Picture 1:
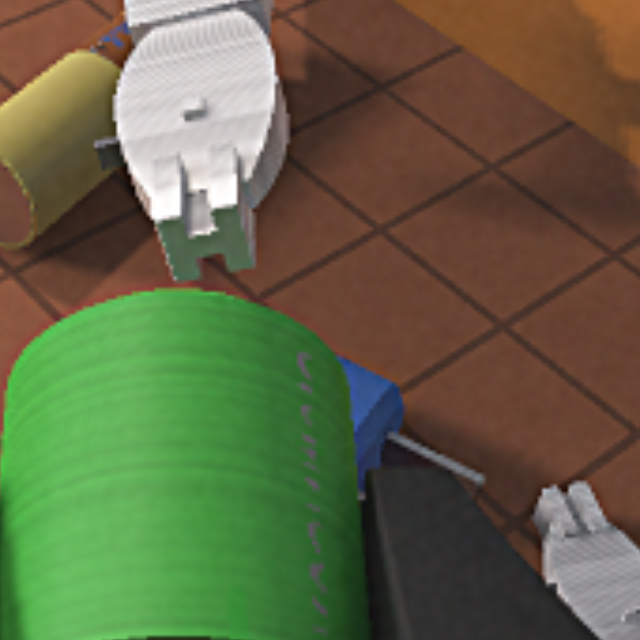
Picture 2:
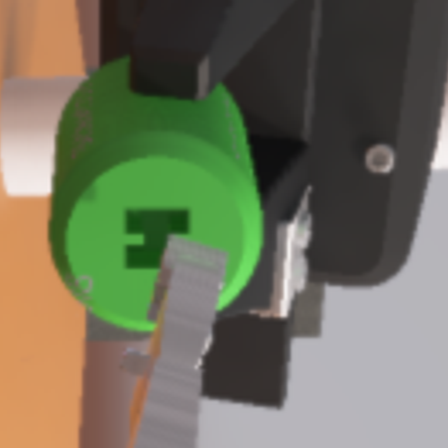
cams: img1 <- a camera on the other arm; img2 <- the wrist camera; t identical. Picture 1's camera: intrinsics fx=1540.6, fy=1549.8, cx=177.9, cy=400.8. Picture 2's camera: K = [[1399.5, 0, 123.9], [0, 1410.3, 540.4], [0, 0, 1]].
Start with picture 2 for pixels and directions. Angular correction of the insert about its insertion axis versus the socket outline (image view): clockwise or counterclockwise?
counterclockwise
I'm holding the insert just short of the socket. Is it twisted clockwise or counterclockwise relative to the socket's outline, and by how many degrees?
Clockwise, 15 degrees.
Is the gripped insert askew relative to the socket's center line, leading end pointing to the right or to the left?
Right
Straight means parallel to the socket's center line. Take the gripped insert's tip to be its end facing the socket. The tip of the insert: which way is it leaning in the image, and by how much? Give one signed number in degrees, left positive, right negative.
-8°
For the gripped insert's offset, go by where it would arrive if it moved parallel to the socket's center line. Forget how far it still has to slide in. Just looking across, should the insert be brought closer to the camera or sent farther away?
farther away
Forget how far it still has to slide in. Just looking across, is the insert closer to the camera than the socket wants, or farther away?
closer
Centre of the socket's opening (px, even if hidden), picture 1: x=185, y=381
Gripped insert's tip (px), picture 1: x=205, y=244
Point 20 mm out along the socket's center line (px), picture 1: x=184, y=198
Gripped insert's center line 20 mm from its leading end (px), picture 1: x=201, y=103
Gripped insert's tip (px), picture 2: x=190, y=268
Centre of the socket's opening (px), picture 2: x=156, y=239
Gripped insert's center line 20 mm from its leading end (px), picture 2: x=173, y=355
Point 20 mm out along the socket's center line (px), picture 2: x=162, y=317
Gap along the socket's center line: 11.2 mm
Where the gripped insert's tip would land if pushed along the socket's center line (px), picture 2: x=186, y=226
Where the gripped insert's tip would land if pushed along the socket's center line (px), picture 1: x=207, y=352
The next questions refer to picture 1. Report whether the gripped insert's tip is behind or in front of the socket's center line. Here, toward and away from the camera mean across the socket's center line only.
In front
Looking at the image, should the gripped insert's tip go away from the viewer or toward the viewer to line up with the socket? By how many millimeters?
3.5 mm away
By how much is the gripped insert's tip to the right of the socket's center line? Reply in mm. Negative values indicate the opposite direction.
1.7
